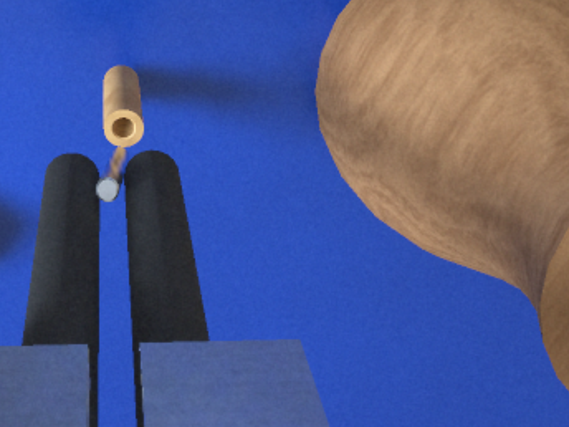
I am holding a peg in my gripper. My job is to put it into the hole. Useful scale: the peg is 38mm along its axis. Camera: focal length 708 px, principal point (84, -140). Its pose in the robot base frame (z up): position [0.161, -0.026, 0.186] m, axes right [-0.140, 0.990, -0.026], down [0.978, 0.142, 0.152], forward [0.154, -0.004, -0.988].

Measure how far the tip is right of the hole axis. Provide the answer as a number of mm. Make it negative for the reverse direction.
-1
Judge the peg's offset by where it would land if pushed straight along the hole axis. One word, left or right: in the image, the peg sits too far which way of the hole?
left
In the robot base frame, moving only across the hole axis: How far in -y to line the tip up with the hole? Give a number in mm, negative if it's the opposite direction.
0
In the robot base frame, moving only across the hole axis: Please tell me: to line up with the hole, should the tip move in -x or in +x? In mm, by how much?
6 mm -x
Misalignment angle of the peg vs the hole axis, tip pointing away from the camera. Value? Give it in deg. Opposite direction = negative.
23
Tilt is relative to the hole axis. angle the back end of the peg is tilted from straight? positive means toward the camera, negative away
+23°
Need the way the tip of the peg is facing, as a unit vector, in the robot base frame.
[0.36, 0.15, -0.92]
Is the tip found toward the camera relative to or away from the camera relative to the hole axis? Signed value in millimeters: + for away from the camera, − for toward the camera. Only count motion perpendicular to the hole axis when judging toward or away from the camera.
6
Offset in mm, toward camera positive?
-6 mm
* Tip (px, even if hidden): (120, 156)
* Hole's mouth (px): (123, 128)
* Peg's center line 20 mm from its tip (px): (114, 172)
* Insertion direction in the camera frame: [0.03, -0.15, 0.99]
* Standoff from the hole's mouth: 2 mm
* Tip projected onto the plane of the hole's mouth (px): (120, 151)
